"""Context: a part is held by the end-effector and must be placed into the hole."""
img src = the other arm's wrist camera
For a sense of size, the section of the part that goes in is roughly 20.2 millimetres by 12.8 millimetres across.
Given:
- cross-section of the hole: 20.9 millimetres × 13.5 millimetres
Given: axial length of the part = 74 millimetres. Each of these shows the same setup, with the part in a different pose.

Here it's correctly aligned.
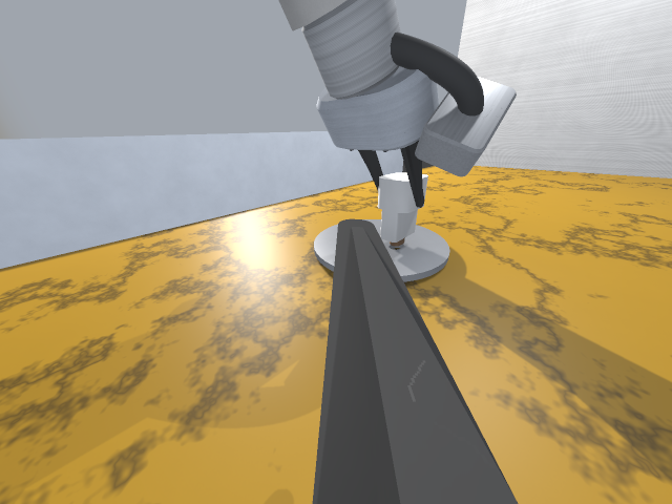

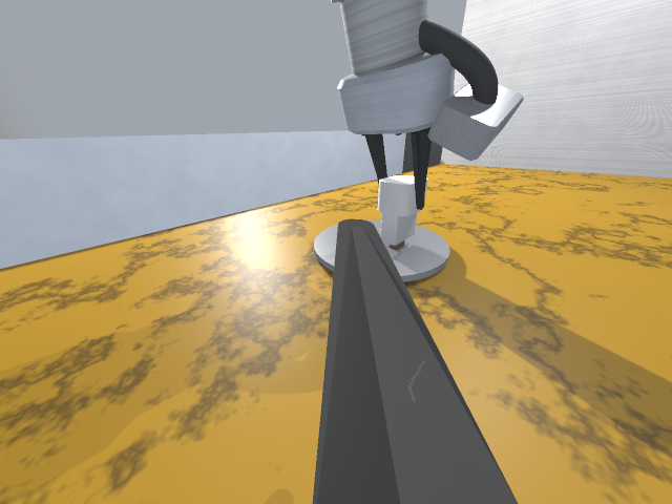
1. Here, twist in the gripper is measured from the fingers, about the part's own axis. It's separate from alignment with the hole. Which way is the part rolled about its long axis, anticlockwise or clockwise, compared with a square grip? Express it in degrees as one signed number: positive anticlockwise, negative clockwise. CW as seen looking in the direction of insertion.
0
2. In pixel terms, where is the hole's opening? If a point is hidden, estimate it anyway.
(396, 245)
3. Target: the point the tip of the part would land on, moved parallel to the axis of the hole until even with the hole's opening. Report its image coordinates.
(396, 245)
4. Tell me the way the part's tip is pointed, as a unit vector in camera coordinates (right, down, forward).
[0.03, 0.89, 0.46]

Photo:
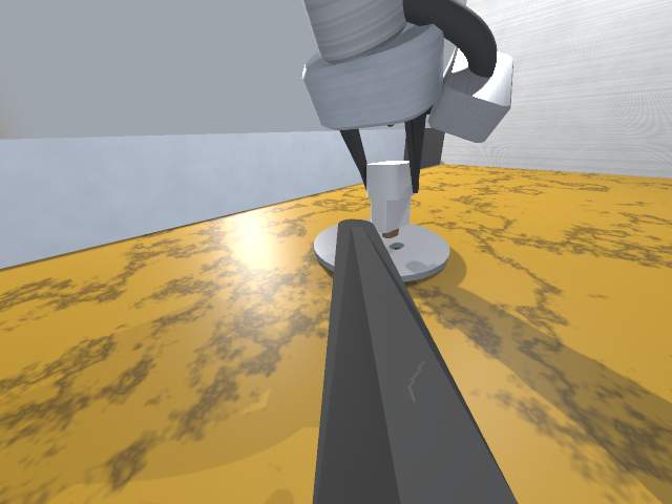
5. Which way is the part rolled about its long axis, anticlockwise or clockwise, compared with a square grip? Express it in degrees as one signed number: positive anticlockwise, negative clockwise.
-20
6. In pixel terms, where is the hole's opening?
(396, 245)
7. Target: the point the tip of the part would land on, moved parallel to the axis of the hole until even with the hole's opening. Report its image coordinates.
(389, 250)
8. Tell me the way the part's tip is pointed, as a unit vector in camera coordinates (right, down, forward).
[0.07, 0.91, 0.41]

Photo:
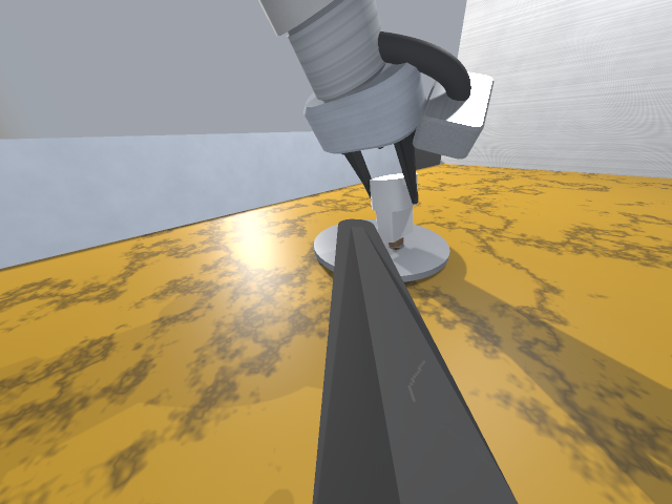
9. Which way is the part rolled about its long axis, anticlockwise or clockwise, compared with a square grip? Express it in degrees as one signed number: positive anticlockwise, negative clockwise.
-10
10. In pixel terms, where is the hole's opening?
(396, 245)
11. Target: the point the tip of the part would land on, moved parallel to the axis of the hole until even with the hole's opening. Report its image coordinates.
(395, 247)
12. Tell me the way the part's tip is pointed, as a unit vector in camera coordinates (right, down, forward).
[0.13, 0.92, 0.37]

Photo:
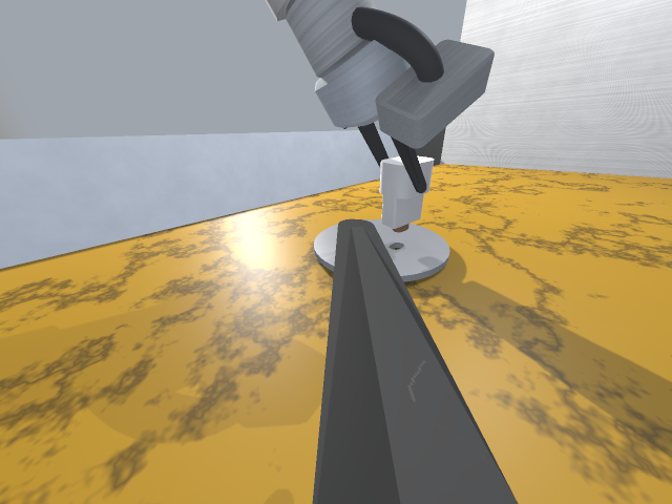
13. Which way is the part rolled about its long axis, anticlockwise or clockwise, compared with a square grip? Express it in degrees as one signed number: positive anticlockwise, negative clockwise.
10
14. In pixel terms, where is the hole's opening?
(396, 245)
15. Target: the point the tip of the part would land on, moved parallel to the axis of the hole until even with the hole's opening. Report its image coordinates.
(398, 244)
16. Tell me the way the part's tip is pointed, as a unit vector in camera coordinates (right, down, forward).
[0.06, 0.85, 0.52]

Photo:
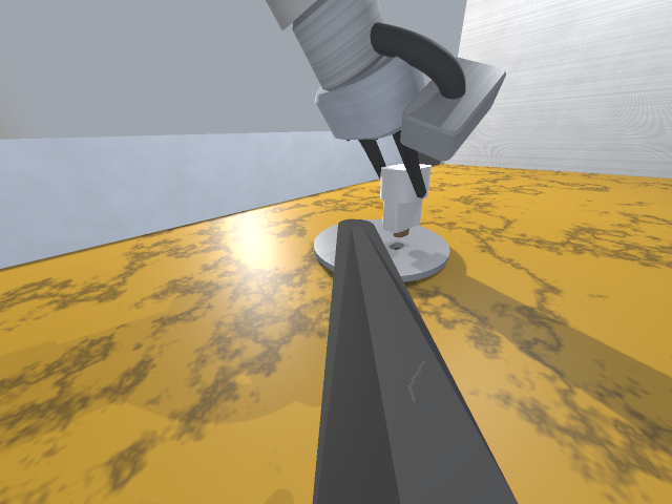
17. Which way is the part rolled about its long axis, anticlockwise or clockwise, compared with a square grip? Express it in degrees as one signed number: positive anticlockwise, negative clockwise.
0
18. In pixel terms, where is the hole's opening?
(396, 245)
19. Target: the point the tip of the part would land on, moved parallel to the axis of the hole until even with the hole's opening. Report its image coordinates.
(399, 244)
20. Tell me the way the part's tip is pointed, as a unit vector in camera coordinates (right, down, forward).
[0.06, 0.89, 0.45]

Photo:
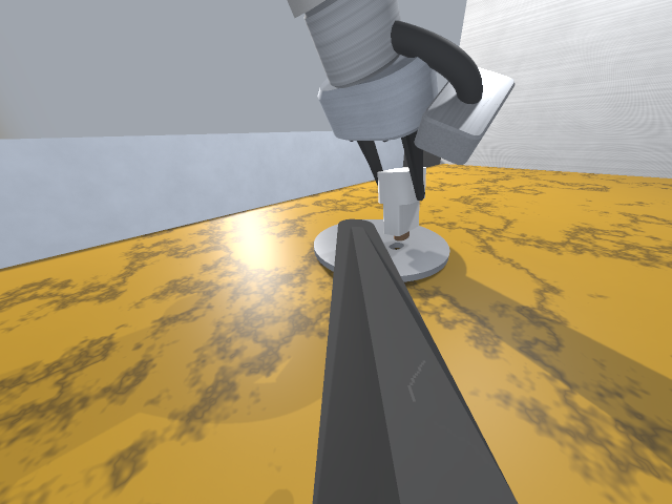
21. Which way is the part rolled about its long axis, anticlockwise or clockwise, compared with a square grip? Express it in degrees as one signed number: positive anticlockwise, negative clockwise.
0
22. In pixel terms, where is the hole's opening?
(396, 245)
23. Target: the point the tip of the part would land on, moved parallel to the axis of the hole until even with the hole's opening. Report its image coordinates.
(400, 245)
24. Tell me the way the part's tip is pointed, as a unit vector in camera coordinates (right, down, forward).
[0.11, 0.92, 0.38]

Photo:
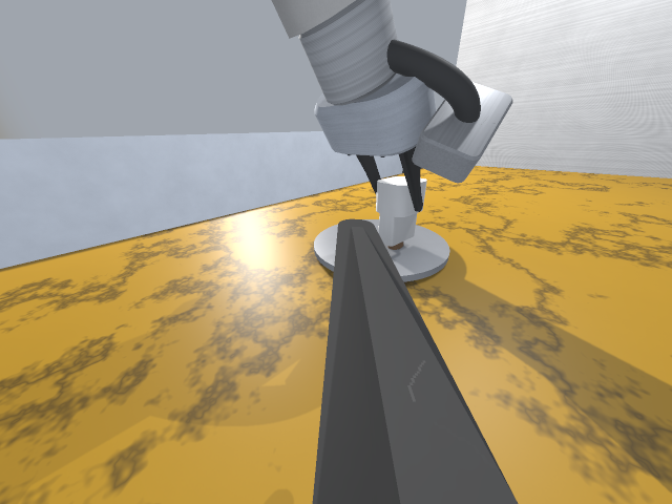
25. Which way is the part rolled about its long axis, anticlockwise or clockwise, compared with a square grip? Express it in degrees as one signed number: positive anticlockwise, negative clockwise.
-5
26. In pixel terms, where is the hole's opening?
(396, 245)
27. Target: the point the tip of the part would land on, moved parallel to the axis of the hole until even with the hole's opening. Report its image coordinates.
(395, 246)
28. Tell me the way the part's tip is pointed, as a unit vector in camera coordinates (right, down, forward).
[0.03, 0.89, 0.46]
